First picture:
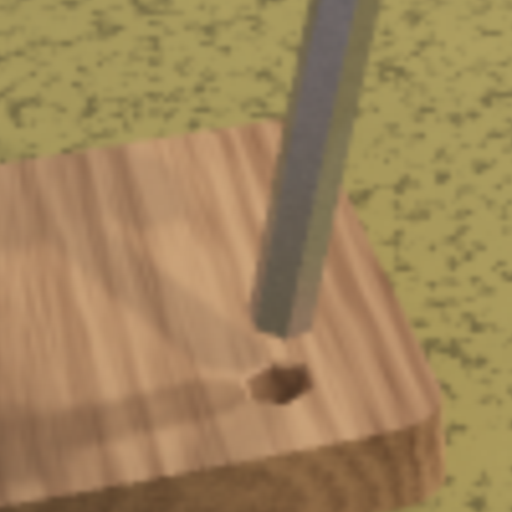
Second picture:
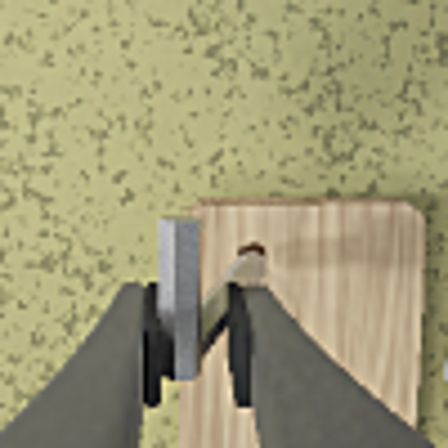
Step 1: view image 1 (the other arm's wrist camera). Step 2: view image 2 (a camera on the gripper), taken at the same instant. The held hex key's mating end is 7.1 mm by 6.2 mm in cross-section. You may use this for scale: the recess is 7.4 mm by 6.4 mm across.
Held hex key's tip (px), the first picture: (278, 324)
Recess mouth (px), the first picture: (277, 381)
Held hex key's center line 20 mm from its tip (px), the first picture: (311, 158)
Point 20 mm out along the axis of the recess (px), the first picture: (259, 224)
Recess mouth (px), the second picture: (254, 257)
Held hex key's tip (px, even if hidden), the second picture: (253, 265)
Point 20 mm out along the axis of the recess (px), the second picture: (261, 279)
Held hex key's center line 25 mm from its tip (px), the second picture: (229, 293)
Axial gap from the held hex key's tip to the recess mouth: 7.4 mm
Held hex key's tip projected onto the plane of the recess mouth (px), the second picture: (250, 257)
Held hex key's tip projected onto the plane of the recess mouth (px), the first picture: (285, 380)
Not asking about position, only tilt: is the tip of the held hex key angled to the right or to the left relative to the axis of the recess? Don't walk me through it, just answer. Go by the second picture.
Right
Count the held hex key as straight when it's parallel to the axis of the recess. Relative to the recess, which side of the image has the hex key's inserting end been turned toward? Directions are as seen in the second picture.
Right
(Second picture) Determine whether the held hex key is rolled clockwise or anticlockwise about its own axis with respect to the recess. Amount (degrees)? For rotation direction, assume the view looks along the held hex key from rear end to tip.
Hard to tell from this view: probably between 7° clockwise and 23° anticlockwise. A closer look or another angle would help.
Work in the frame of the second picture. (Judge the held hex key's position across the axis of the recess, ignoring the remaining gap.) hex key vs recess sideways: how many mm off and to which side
0.9 mm, left
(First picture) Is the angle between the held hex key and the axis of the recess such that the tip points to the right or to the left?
Left
